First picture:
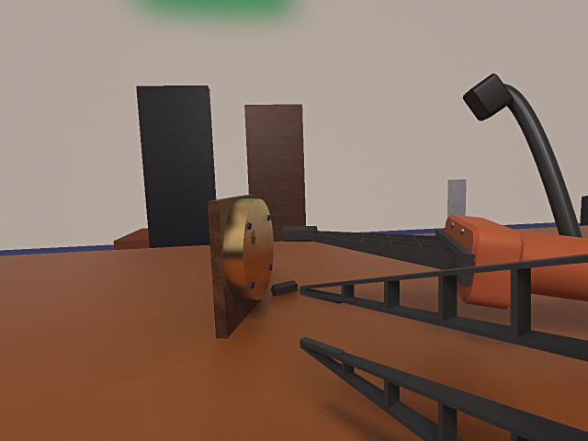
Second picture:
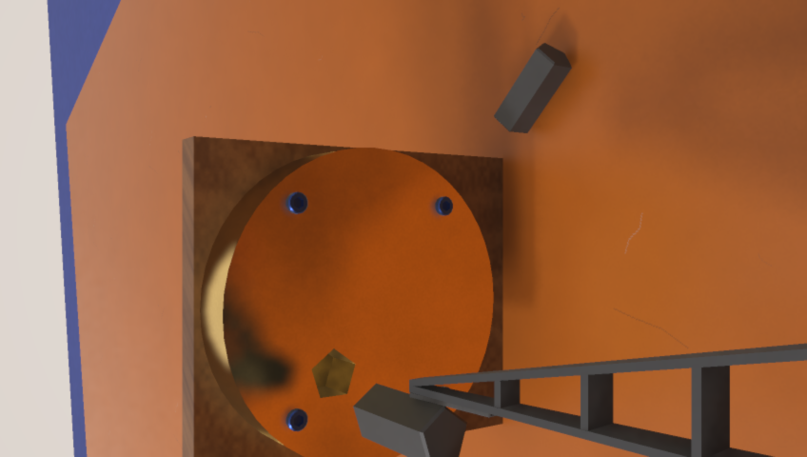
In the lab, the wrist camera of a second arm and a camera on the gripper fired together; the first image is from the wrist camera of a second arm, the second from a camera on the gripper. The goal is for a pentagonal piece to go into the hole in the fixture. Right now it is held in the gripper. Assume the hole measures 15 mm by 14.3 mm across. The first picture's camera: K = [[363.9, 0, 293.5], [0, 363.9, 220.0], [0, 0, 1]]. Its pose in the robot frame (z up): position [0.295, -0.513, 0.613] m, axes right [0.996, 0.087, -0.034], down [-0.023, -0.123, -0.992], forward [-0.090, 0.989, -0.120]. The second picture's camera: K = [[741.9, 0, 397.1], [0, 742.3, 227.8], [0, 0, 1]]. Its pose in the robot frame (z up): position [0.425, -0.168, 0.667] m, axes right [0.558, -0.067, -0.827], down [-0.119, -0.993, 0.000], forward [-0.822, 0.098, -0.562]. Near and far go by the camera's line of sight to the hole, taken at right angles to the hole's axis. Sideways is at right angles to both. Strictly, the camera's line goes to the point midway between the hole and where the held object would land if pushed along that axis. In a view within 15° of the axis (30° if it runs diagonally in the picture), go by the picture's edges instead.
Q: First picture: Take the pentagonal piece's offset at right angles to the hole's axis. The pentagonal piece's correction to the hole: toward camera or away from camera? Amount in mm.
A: Away from camera, 4.9 mm.
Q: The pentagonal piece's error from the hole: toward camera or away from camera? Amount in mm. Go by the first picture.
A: Toward camera, 4.9 mm.
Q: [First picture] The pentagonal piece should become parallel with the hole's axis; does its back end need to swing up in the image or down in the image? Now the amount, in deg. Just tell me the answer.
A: 0 degrees
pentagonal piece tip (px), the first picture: (283, 234)
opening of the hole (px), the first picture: (253, 238)
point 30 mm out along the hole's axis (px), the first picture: (285, 238)
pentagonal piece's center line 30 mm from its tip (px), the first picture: (316, 234)
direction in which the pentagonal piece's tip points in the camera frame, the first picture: [-0.98, 0.01, 0.21]
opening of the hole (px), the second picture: (333, 374)
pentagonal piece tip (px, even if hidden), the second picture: (374, 410)
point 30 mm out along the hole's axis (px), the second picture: (389, 393)
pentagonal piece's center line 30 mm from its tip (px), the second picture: (444, 437)
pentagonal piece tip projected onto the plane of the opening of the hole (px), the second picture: (321, 390)
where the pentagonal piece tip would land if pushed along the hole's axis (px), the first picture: (251, 234)
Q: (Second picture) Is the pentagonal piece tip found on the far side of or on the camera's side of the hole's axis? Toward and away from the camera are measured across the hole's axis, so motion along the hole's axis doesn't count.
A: camera's side
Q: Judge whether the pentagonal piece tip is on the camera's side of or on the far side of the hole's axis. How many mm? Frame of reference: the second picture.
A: camera's side, 2.2 mm
